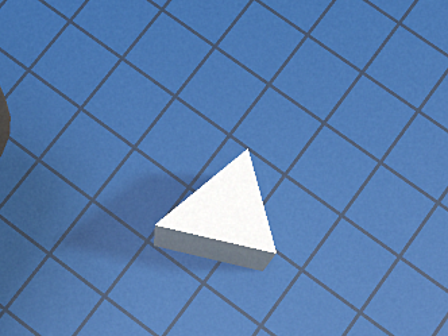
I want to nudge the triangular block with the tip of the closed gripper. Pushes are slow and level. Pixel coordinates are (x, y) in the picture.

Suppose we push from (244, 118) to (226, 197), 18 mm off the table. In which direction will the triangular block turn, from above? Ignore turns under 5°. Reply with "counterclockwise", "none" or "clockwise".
clockwise
